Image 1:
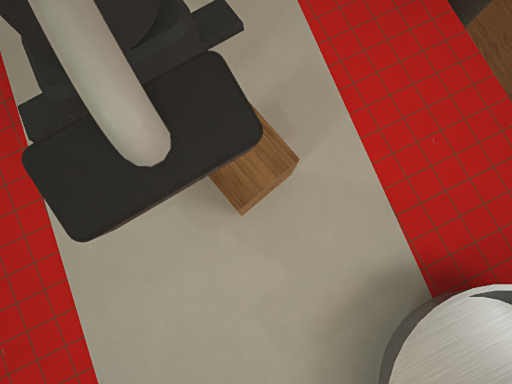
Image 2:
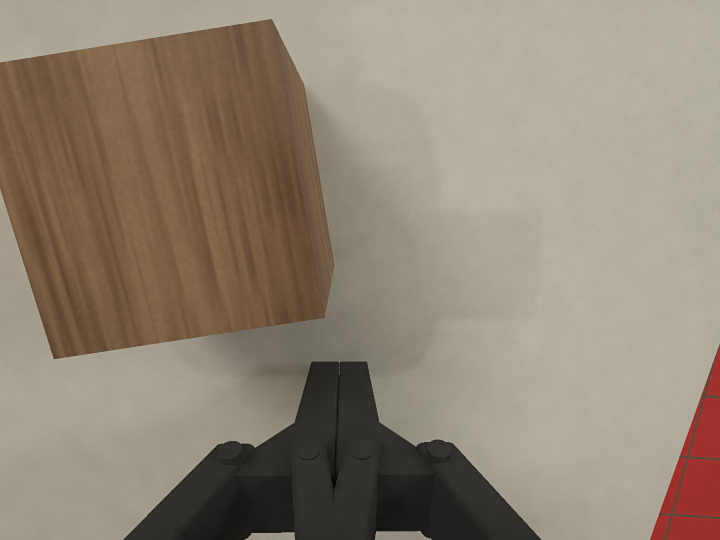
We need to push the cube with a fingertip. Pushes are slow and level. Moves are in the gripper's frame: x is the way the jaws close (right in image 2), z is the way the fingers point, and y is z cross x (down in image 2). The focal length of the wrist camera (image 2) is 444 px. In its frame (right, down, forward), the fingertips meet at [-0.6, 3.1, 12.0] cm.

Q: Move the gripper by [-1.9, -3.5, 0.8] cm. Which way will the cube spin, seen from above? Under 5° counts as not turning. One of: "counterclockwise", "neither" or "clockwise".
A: neither
